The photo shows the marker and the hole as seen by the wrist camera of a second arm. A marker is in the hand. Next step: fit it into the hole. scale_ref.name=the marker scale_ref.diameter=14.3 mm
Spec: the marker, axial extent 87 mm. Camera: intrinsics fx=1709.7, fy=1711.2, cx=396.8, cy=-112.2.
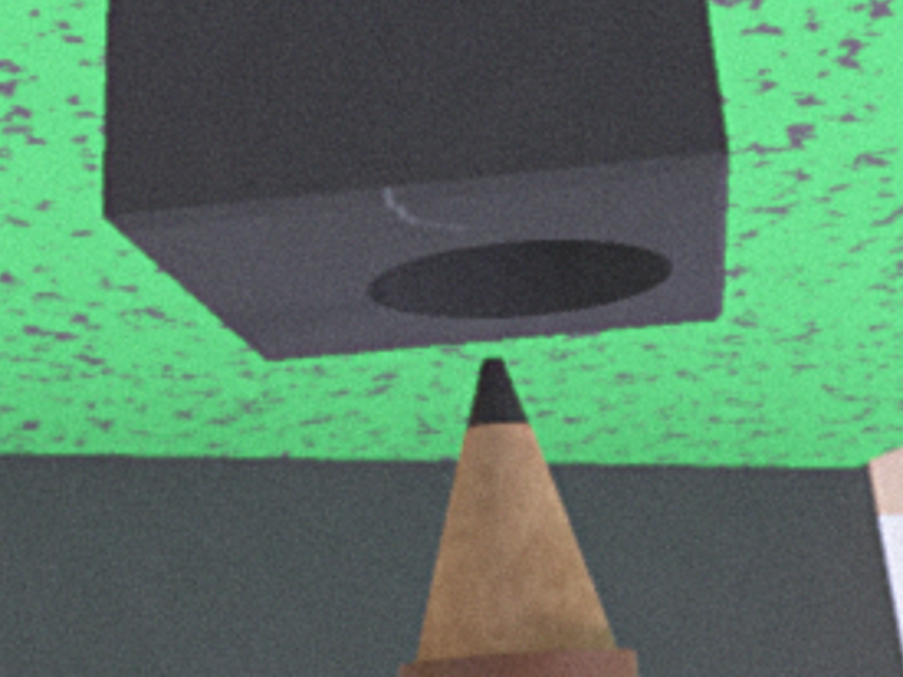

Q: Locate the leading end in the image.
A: [492, 358]
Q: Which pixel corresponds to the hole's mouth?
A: [519, 282]
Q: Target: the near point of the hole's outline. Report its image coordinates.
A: [517, 241]
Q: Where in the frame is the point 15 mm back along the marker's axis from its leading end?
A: [512, 607]
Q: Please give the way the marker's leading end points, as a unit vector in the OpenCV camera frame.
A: [-0.06, -0.89, 0.46]
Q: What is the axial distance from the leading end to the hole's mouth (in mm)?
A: 5.1 mm
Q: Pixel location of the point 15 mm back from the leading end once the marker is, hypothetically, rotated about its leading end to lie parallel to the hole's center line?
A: [512, 607]
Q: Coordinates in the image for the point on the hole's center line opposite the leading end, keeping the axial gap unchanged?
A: [526, 359]
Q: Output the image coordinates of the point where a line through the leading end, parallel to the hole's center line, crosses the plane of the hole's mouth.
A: [486, 281]
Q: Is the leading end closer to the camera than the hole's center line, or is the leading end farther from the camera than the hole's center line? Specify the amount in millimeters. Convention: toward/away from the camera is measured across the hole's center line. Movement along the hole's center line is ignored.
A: Closer, 1.0 mm
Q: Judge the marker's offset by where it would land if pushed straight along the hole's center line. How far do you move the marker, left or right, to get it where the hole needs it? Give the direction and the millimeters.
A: 2.2 mm right
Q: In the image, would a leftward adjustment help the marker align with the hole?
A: No
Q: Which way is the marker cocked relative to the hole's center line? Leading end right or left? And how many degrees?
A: 0.0°
